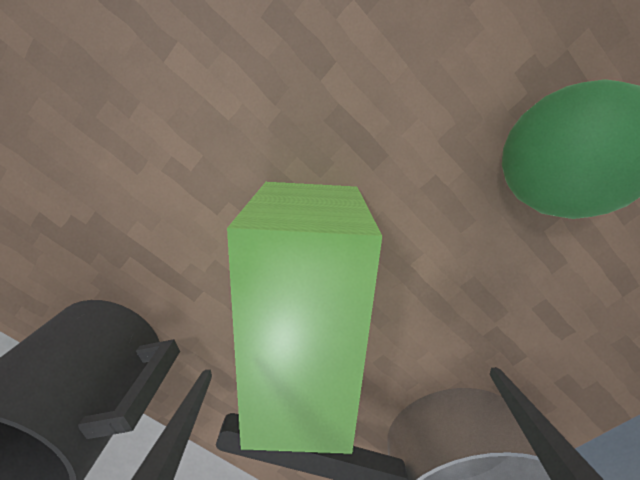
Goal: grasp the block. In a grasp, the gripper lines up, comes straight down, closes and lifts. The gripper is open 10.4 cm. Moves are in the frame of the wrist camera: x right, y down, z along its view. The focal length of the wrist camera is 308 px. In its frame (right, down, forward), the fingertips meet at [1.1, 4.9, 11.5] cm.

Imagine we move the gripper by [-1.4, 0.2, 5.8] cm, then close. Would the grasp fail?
No.

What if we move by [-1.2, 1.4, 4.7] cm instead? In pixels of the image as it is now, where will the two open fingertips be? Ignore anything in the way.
[220, 361] and [418, 359]

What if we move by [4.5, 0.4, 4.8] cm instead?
[327, 341] and [524, 340]

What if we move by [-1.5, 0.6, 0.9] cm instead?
[182, 376] and [439, 375]

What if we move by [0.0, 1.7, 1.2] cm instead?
[222, 399] and [473, 397]

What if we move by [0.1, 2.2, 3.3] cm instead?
[237, 387] and [454, 386]

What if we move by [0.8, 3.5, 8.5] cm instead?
[270, 370] and [430, 369]
